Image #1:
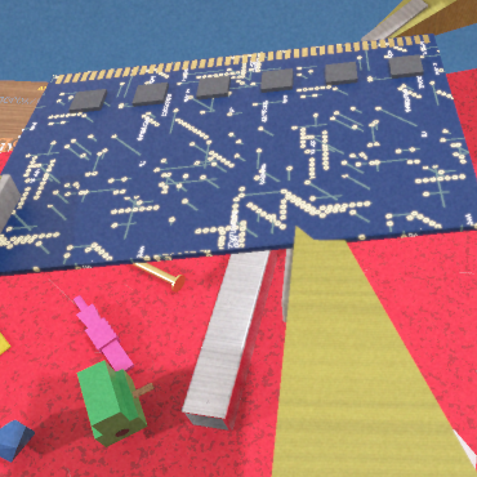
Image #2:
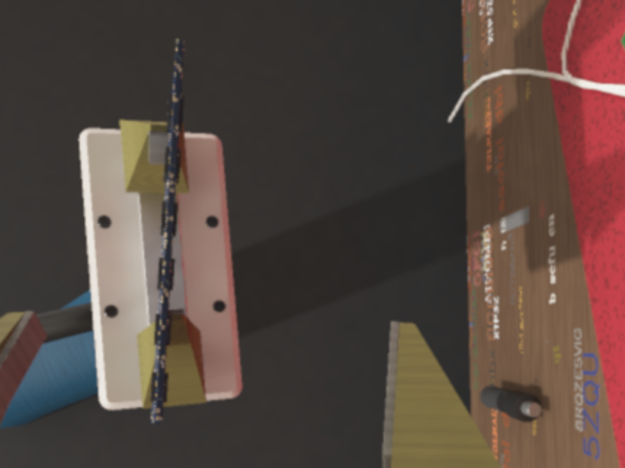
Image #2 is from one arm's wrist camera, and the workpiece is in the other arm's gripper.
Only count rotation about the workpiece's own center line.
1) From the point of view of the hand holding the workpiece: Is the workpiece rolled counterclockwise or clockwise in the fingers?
counterclockwise
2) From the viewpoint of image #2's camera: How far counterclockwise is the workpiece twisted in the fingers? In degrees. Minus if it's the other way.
-7
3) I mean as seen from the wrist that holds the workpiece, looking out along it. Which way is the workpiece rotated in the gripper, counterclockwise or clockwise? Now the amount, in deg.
counterclockwise, 7 degrees
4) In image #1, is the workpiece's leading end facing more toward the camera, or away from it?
away
